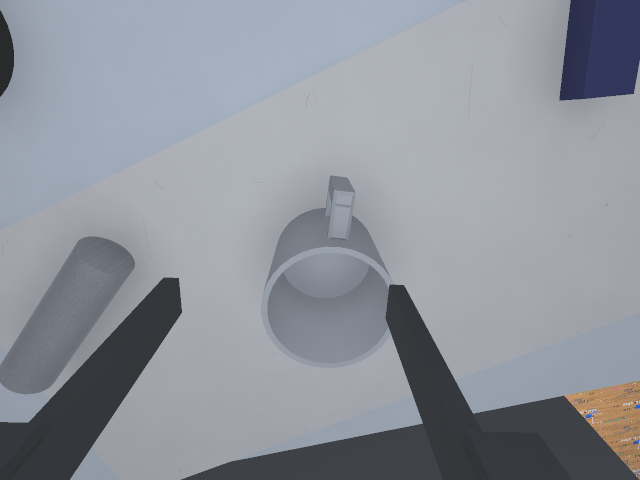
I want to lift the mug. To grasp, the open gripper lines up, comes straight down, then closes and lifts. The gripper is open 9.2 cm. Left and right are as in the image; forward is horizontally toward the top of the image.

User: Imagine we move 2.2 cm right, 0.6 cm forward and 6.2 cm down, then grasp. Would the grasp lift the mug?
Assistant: Yes
